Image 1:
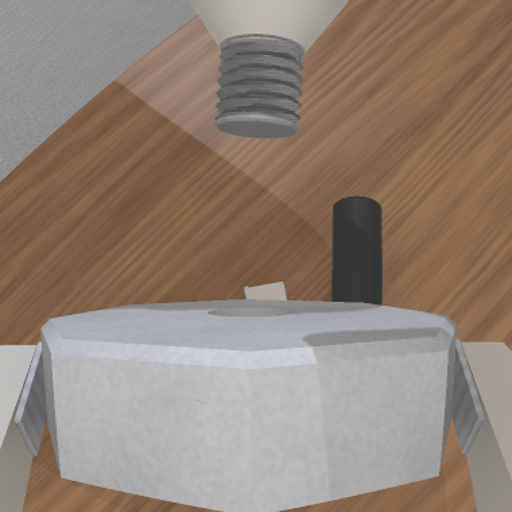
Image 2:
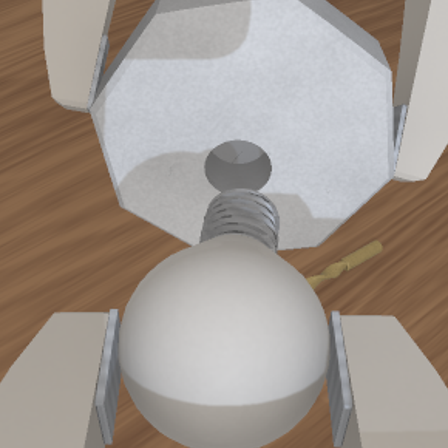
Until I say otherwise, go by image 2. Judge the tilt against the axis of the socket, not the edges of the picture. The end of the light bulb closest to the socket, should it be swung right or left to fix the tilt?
It should be swung left.

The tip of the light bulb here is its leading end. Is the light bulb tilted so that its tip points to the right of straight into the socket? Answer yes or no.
yes

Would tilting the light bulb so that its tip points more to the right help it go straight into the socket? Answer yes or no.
no

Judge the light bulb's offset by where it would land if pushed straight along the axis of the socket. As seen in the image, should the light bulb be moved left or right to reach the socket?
Left

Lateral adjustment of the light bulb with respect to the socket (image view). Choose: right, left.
Left

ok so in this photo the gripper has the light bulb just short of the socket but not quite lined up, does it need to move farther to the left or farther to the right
farther to the left

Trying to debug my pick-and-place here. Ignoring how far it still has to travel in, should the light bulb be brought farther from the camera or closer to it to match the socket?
Farther

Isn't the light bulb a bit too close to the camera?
Yes

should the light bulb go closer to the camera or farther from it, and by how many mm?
farther from the camera, 8 mm
